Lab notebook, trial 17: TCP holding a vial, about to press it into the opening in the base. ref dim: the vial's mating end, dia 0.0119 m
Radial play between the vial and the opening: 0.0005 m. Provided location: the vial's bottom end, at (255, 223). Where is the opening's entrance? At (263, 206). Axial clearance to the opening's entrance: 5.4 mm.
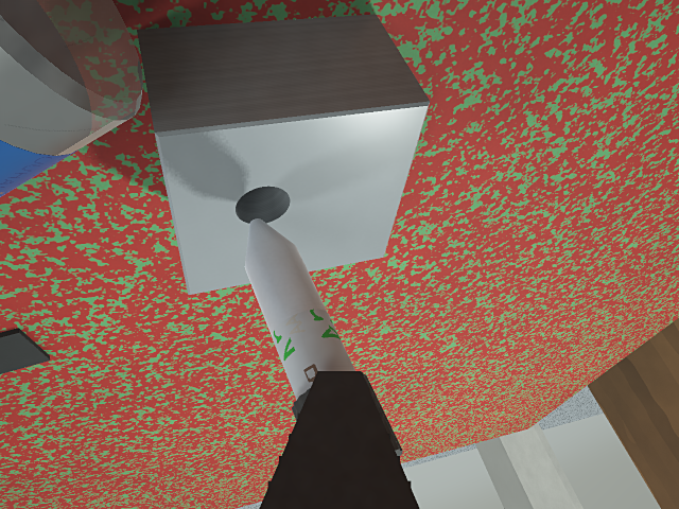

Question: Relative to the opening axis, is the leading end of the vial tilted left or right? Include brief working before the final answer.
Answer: Leading end at (255, 223)
30 mm back along its center line: (304, 335)
If it were straight, that would be at (289, 339)
The difference has a component of 15.8 px right
At about 5.2 px/mm, that's 15.8 / 5.2 = 3.0 mm
Its tail end leans asin(3.0 / 30) = 6° that way, so its leading end points left
Answer: Left

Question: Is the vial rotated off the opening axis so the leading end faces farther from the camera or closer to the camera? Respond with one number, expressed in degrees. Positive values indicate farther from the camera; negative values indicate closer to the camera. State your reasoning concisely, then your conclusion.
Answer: If it were straight, the vial would be seen about 51° from end-on
It's seen about 52° from end-on
Its tail end leans 52 - 51 = 1° farther from the camera, so its leading end points closer to the camera
Answer: -1

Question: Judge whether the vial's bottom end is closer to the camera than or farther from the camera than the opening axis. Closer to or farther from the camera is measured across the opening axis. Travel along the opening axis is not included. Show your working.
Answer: Leading end at (255, 223), opening at (263, 206)
Gap along the axis ≈ 5.4 mm
Pushed straight in, it lands at (250, 205)
Its miss has a component of 3.9 px closer to the camera
Scale that way ≈ 2.85 px/mm
Offset = 3.9 / 2.85 = 1.4 mm
Answer: Closer

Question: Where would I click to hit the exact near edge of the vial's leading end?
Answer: (254, 219)

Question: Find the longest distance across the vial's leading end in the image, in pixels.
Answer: 13 px

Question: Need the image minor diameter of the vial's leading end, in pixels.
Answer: 8 px

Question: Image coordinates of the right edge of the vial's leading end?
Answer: (262, 220)

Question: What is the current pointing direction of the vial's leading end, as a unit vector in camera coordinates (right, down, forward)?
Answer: [-0.40, -0.76, 0.52]
